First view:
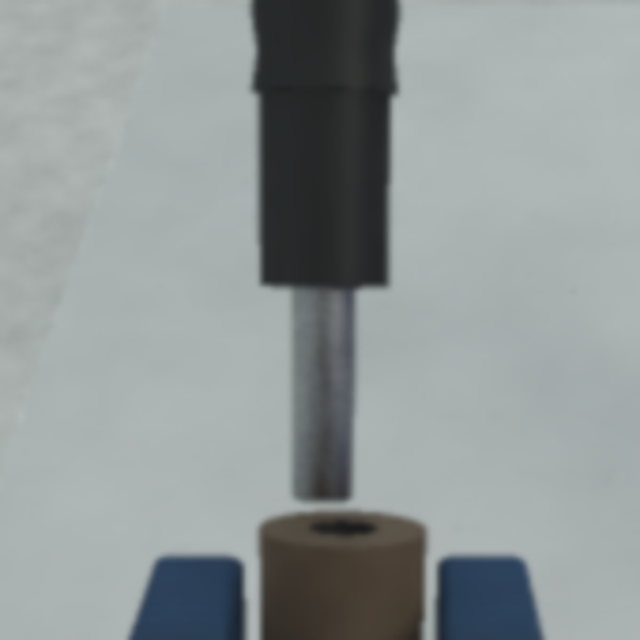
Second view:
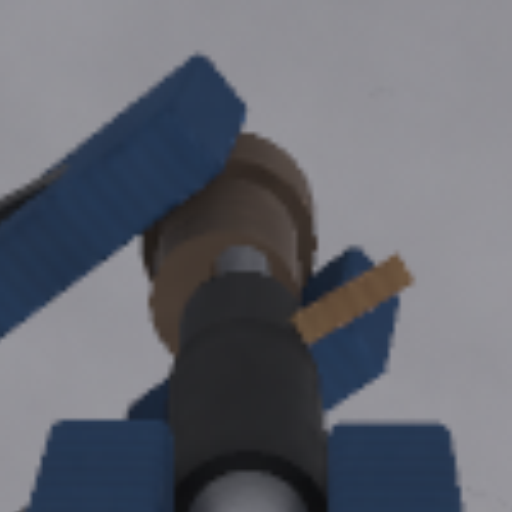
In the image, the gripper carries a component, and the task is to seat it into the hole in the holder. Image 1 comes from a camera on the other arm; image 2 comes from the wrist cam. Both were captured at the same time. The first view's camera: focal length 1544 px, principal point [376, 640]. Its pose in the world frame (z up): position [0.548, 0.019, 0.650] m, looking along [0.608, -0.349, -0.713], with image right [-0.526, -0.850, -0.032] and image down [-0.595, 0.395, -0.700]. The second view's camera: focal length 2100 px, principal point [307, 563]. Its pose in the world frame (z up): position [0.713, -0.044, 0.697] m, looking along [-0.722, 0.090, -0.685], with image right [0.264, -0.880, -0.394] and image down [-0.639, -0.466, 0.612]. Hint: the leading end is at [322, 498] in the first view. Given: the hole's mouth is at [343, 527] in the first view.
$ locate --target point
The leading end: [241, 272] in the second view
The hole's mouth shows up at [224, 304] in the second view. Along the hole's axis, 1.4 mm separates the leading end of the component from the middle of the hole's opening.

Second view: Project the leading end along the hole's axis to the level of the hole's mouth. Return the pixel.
[241, 266]
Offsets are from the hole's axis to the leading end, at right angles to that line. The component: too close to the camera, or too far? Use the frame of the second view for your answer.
Too close
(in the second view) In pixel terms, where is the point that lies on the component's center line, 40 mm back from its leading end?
[246, 481]
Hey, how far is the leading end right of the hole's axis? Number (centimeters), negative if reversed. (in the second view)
0.11
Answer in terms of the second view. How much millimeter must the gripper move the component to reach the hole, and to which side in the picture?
1.1 mm to the left
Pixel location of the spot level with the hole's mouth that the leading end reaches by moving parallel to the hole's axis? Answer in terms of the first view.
[322, 518]
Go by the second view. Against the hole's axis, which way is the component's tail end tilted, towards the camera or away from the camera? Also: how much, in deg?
towards, 1°
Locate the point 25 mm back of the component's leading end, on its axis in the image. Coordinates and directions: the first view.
[325, 99]
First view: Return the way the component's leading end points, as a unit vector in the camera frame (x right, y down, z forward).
[-0.02, 0.97, 0.26]
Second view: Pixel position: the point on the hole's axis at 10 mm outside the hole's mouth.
[221, 351]
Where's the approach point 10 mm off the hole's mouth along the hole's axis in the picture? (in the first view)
[345, 372]
